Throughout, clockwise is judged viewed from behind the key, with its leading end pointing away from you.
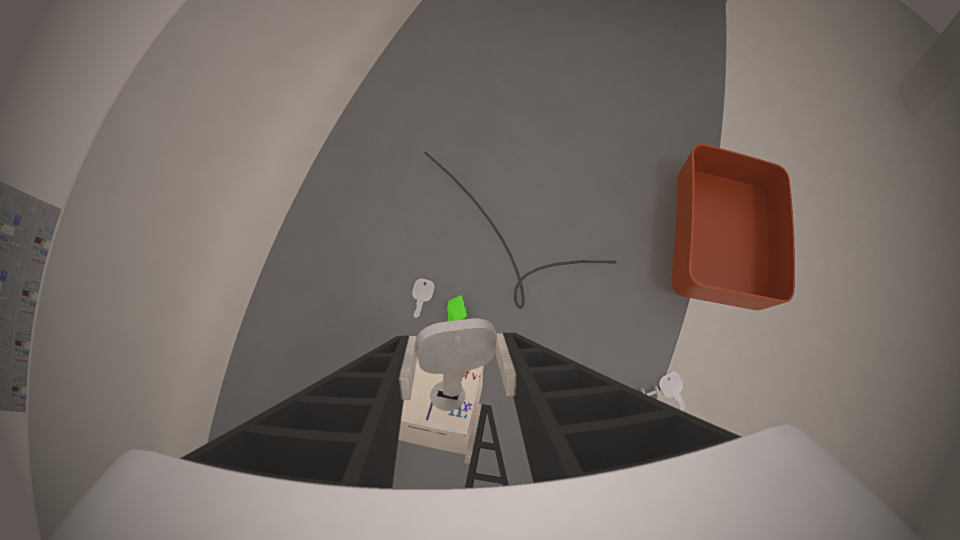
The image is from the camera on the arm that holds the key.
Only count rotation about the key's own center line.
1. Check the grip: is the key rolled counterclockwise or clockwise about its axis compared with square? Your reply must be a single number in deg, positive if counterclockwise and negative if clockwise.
8.7
